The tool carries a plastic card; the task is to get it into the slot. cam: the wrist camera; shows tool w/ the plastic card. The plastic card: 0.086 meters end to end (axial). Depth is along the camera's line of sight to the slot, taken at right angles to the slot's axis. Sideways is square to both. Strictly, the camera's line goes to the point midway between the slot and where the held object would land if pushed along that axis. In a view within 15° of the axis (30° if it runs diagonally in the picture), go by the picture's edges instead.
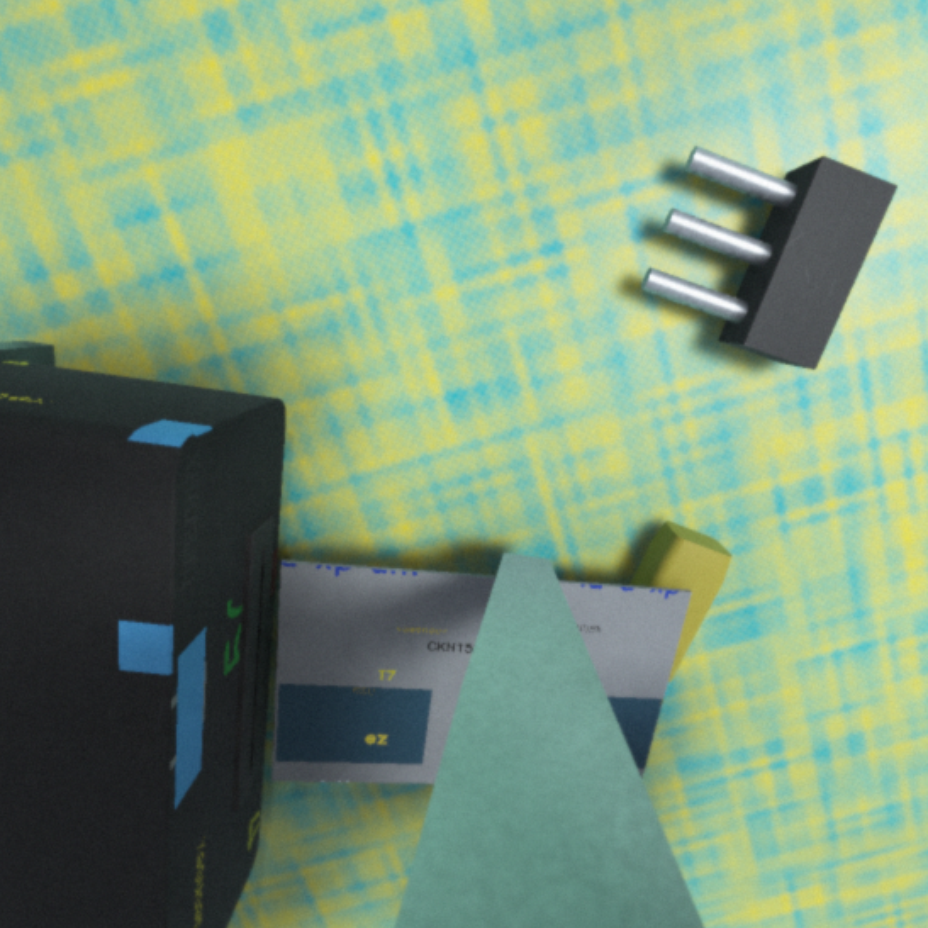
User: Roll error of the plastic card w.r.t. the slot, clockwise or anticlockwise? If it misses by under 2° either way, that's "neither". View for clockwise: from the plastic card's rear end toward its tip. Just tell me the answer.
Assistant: Anticlockwise

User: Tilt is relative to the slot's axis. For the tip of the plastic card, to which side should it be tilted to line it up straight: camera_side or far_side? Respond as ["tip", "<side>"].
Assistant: ["tip", "far_side"]

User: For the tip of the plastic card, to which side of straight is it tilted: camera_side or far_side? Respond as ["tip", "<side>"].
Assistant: ["tip", "camera_side"]

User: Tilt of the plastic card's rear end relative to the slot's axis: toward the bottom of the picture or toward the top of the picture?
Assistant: Up

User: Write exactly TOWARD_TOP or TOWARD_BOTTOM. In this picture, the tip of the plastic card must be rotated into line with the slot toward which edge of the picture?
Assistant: TOWARD_TOP
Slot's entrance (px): [257, 664]
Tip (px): [276, 677]
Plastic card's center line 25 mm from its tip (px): [398, 682]
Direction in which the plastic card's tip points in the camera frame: [-0.98, -0.11, -0.15]
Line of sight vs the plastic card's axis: 79°
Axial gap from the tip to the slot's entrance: 4.8 mm
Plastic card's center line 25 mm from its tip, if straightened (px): [396, 689]
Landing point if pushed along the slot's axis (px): [252, 674]
